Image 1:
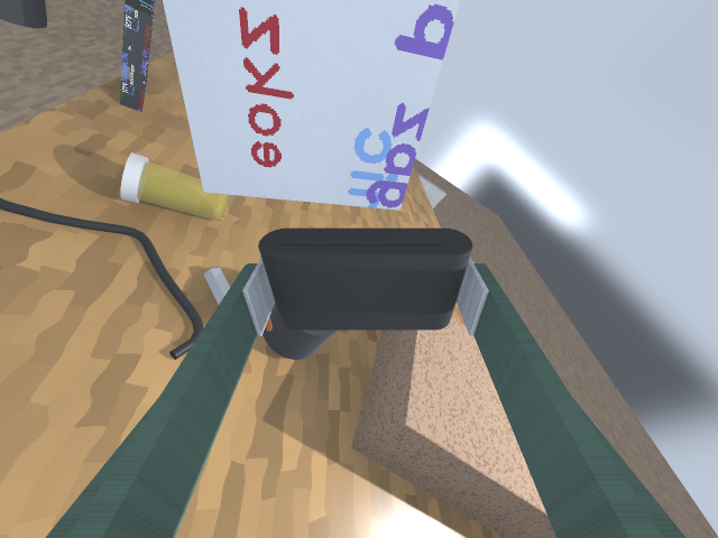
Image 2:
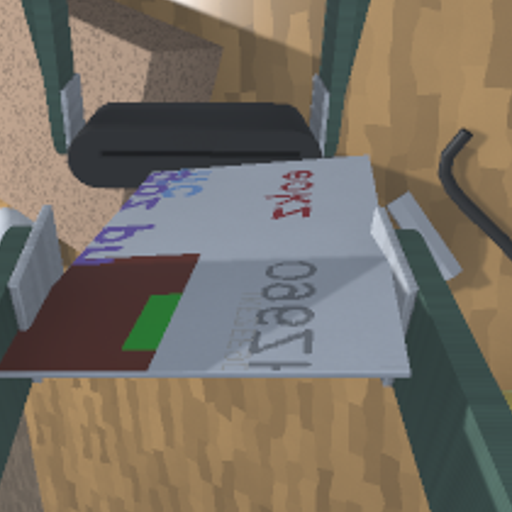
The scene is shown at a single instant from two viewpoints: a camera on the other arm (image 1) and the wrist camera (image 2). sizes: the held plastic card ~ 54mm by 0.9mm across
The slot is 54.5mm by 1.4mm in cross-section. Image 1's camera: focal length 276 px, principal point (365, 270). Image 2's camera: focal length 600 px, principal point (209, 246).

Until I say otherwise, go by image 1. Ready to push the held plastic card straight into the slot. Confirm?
No. Swing the held plastic card's rear end 10.0° left, pivoting on its tip. Turn it 8.2° clockwise, as seen from its rear end. Move the held plastic card 14.6 mm right. Then guide it straight in.

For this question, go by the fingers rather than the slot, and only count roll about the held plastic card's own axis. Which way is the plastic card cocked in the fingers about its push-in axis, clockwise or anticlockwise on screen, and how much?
anticlockwise, 8.2°

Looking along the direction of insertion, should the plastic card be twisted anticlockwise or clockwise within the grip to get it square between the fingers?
clockwise
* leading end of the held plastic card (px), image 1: (309, 201)
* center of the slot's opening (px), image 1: (361, 243)
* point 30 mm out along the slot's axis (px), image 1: (359, 146)
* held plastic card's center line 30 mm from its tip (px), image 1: (315, 74)
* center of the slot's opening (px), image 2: (199, 154)
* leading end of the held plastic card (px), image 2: (256, 165)
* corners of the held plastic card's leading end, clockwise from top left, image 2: (157, 171), (362, 155), (363, 158), (158, 174)
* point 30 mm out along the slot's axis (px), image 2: (196, 192)
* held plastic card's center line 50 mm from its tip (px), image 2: (224, 250)
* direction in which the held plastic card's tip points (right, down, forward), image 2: [0.18, -0.41, 0.89]
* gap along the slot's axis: 15.7 mm
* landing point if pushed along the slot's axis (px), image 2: (253, 148)
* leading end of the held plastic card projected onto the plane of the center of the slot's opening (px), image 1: (315, 247)
